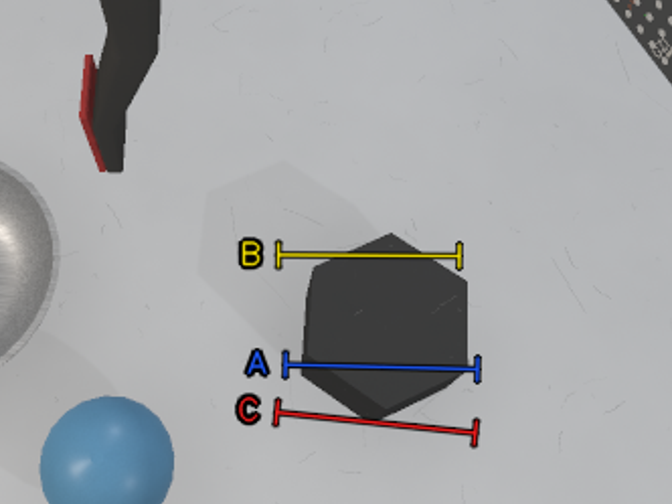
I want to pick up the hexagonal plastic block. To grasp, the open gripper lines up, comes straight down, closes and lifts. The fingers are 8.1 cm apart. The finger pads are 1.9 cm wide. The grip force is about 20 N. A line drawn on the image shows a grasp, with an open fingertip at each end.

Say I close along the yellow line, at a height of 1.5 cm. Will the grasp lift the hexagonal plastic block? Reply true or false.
false
